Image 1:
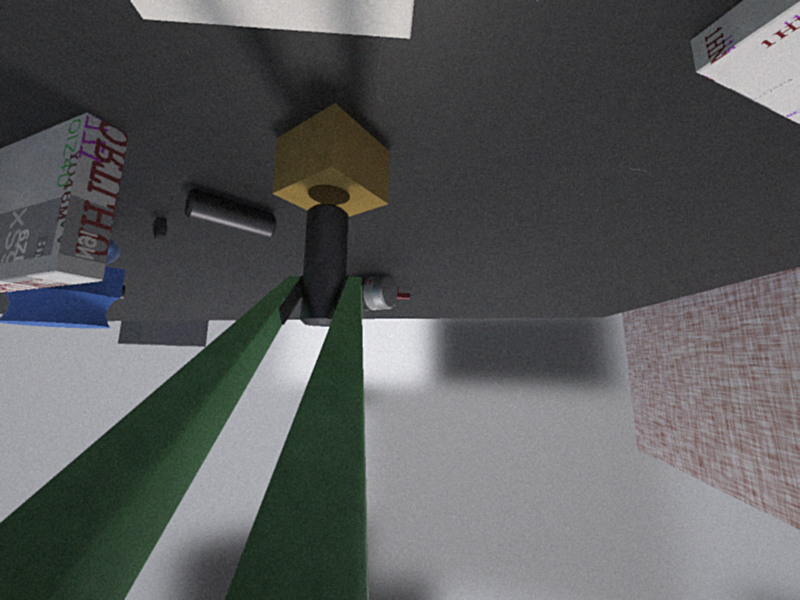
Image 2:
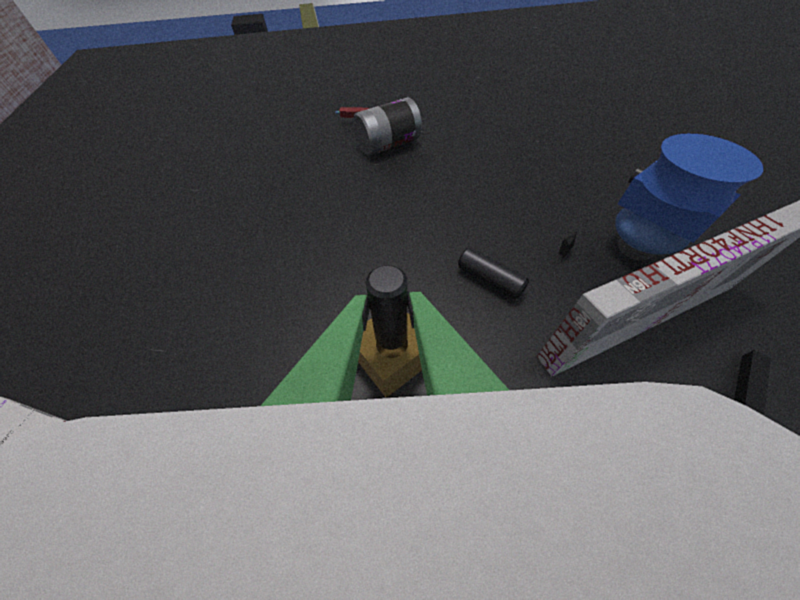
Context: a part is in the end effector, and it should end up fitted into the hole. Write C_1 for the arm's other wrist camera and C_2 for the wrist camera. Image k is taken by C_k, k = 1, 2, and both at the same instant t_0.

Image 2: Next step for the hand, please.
It's lined up and straight, so slide it straight in.
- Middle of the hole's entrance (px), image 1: (329, 195)
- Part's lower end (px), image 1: (328, 211)
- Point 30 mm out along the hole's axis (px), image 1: (326, 254)
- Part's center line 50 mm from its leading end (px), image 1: (322, 313)
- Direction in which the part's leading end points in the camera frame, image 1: [0.01, -0.98, 0.17]
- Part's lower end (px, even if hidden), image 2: (391, 336)
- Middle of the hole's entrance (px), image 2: (391, 343)
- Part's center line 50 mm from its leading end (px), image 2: (387, 285)
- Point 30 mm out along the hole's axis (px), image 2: (389, 317)
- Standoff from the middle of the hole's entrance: 8 mm
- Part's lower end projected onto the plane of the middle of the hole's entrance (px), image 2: (391, 343)
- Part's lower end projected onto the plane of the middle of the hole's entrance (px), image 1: (329, 195)
